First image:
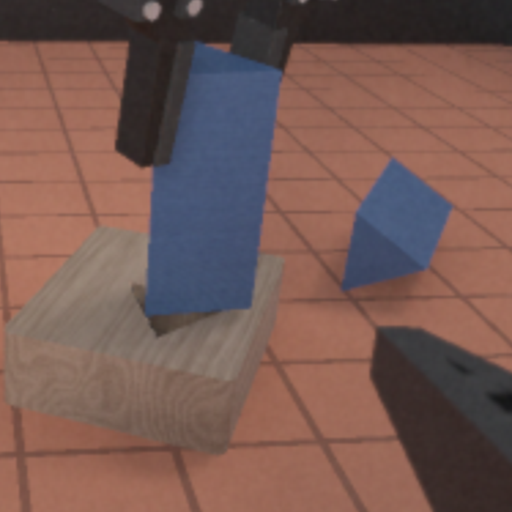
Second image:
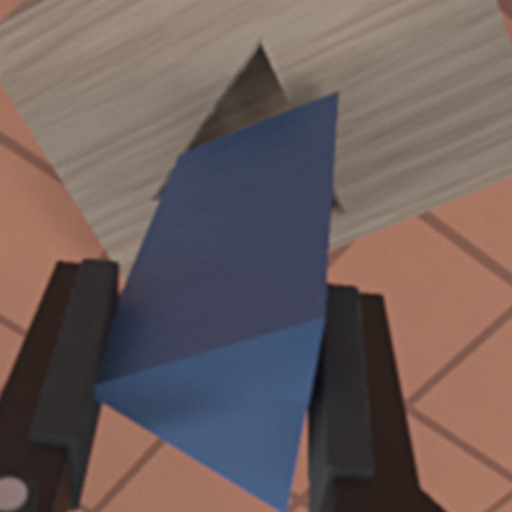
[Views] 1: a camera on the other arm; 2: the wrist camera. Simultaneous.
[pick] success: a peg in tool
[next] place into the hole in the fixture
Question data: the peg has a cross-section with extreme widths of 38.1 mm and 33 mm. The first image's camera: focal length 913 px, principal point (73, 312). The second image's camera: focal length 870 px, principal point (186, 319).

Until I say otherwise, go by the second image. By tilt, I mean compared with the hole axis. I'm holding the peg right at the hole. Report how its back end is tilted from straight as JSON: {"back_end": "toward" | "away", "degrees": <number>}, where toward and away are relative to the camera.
{"back_end": "away", "degrees": 2}

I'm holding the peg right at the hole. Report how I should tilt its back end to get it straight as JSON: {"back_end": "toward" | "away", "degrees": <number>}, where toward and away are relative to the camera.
{"back_end": "toward", "degrees": 2}

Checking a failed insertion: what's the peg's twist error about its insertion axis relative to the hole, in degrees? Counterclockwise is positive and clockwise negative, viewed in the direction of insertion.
-32°

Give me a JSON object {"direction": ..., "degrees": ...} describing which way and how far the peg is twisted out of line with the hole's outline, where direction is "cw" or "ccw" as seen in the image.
{"direction": "cw", "degrees": 32}

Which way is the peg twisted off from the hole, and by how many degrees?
Clockwise, 32°

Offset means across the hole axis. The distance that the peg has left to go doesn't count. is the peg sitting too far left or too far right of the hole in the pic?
too far right

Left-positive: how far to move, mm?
5 mm

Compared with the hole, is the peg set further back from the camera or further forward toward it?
Further back

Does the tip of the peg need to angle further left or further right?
Further left
